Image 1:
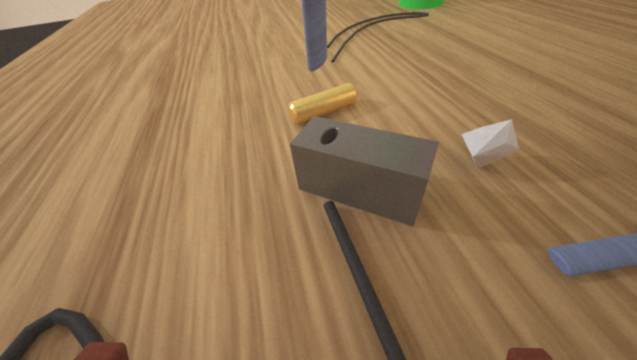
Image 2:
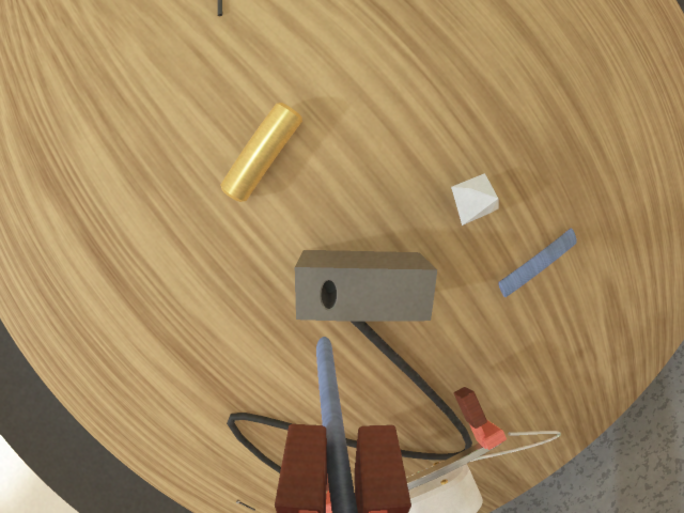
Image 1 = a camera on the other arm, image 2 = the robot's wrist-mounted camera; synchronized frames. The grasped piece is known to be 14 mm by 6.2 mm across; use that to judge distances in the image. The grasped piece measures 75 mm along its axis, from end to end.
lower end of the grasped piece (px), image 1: (317, 63)
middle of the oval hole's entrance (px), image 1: (329, 135)
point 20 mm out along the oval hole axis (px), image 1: (327, 102)
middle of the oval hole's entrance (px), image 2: (329, 295)
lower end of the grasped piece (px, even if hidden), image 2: (324, 349)
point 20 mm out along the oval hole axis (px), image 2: (327, 312)
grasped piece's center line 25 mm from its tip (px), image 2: (329, 399)
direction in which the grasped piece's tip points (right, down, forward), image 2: [-0.12, -0.41, 0.91]
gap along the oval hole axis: 0.0415 m
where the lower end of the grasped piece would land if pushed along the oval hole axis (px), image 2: (327, 306)
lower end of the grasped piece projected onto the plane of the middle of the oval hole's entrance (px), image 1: (324, 141)
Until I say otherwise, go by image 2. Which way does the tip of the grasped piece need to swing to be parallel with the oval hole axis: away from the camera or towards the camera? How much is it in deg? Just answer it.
8.9° away
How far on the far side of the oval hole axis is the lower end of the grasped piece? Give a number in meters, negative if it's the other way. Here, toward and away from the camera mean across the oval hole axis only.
0.0060
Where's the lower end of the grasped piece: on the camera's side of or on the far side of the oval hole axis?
far side
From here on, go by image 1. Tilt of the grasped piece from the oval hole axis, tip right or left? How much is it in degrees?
1.5° left
